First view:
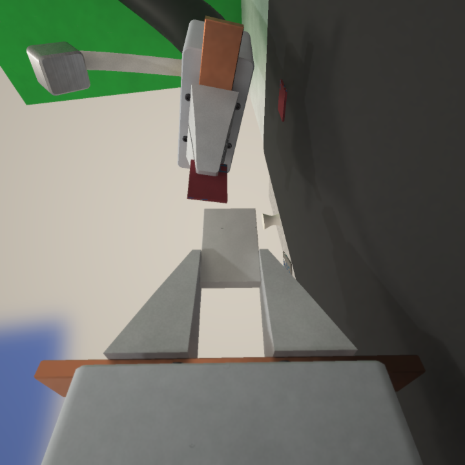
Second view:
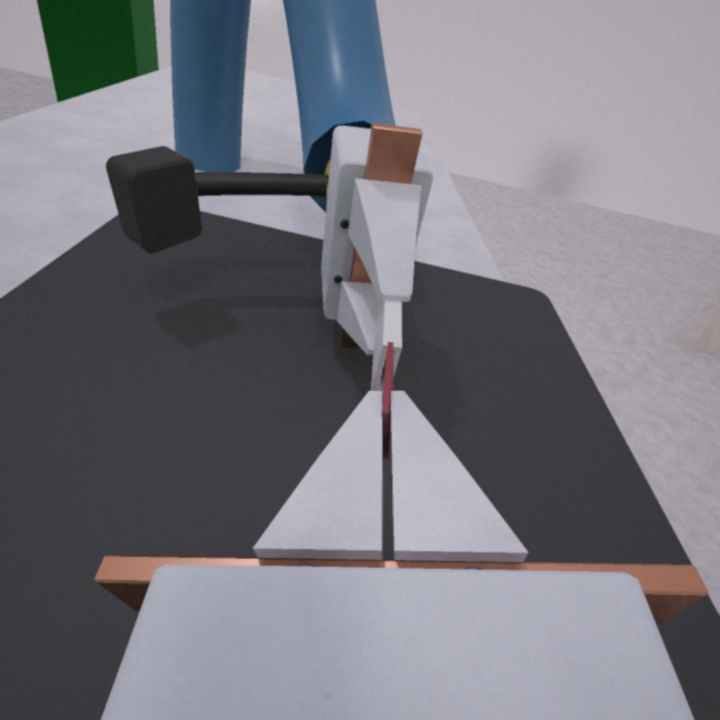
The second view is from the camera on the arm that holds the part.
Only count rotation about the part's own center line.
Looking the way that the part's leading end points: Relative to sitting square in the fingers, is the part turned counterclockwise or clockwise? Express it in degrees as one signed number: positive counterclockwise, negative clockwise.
0
